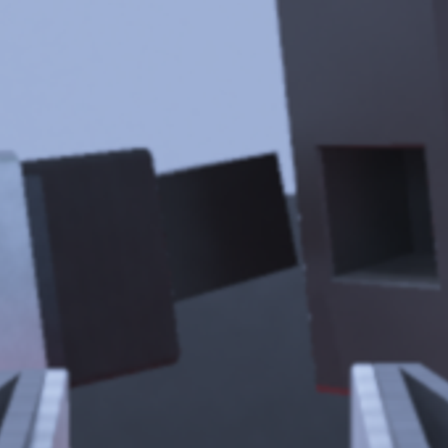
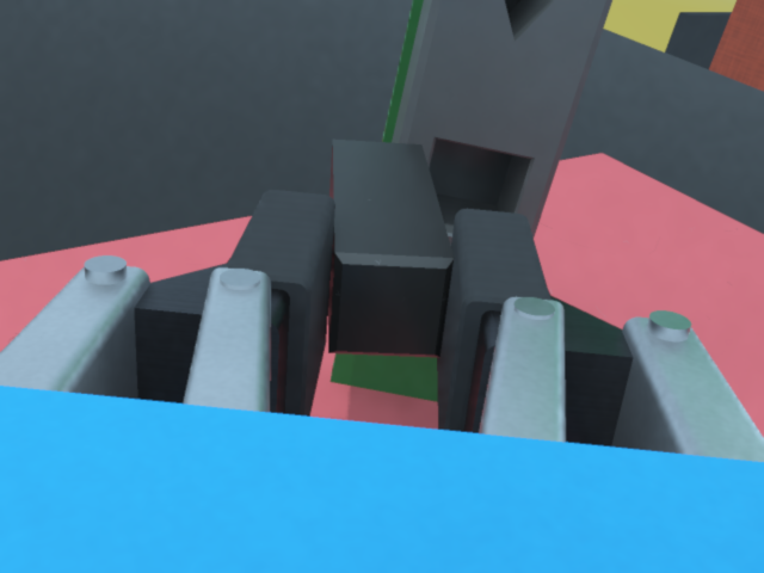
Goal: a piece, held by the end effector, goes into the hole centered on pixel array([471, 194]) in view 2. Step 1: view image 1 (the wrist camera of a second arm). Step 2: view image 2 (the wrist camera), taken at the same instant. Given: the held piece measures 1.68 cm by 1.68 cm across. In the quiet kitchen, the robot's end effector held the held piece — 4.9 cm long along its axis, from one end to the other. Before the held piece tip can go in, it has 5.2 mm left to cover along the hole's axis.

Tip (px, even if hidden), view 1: [248, 213]
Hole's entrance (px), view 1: [375, 215]
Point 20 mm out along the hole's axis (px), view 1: [281, 242]
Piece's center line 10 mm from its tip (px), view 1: [205, 224]
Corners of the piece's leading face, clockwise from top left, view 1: [203, 171], [277, 158], [296, 257], [220, 266]
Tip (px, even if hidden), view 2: [373, 181]
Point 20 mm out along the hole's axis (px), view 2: [478, 238]
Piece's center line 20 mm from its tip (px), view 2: [379, 225]
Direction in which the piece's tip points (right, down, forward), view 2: [-0.05, -0.48, 0.87]
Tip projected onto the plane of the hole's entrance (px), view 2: [374, 171]
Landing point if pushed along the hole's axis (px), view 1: [272, 207]
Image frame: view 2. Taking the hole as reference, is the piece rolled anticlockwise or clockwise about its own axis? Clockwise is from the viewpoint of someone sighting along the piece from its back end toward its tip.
Anticlockwise
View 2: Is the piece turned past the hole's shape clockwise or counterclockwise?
counterclockwise
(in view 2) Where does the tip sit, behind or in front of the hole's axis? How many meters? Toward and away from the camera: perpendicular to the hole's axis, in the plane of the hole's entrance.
0.0056 m in front
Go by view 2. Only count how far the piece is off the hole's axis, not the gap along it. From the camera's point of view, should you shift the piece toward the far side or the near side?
The far side
